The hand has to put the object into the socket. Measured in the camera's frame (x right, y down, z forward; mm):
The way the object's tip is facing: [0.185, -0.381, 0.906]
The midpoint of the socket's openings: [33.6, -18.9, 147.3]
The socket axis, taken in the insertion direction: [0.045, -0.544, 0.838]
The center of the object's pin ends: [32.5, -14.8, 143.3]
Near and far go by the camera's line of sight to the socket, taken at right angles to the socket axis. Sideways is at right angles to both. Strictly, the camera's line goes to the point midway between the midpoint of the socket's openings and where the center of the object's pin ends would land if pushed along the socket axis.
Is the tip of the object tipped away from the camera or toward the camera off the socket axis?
Away

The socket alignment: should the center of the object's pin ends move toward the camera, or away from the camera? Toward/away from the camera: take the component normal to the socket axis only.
Toward

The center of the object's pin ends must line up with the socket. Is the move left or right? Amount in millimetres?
Right, 1.3 mm

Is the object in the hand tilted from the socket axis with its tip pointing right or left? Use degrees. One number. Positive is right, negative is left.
+4
